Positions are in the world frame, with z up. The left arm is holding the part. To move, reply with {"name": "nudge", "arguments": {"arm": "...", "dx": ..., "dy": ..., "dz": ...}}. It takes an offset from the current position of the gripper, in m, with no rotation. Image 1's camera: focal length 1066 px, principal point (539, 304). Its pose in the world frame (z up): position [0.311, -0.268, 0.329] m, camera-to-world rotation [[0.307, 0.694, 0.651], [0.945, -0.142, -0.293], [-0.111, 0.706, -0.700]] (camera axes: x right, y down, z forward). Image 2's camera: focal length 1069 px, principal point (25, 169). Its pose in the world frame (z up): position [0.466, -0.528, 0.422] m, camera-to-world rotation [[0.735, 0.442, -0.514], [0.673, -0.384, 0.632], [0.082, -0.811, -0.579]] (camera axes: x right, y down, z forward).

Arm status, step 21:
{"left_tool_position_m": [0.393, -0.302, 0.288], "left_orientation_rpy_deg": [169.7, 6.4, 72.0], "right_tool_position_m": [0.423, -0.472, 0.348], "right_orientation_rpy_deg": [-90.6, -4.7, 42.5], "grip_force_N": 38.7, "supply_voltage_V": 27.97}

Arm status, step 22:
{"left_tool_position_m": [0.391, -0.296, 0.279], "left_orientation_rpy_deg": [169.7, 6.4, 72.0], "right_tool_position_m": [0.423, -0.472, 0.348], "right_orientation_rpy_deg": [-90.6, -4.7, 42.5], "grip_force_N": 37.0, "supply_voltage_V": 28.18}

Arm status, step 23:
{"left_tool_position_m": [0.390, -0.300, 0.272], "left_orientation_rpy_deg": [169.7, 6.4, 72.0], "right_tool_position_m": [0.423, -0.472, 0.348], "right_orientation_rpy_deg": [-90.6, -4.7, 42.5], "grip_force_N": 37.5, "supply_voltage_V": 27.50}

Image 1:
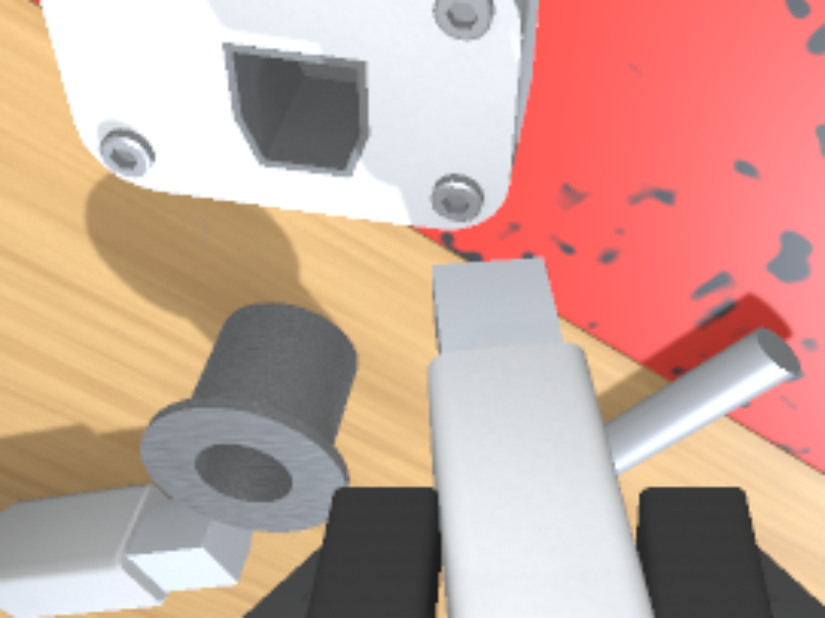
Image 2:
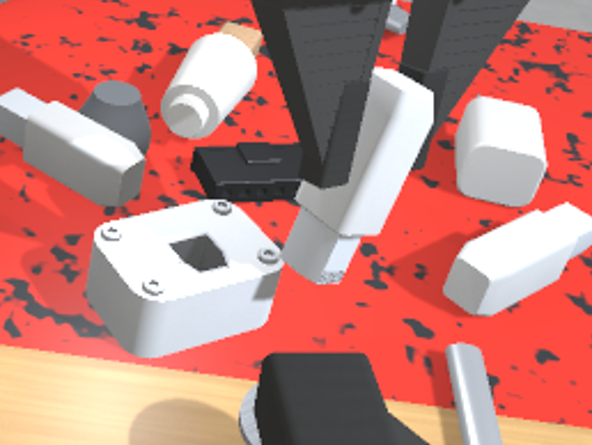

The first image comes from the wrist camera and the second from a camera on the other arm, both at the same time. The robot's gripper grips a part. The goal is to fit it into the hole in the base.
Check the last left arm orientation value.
[169.7, 6.4, 72.0]

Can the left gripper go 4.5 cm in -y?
{"name": "nudge", "arguments": {"arm": "left", "dx": 0.000, "dy": -0.045, "dz": 0.000}}
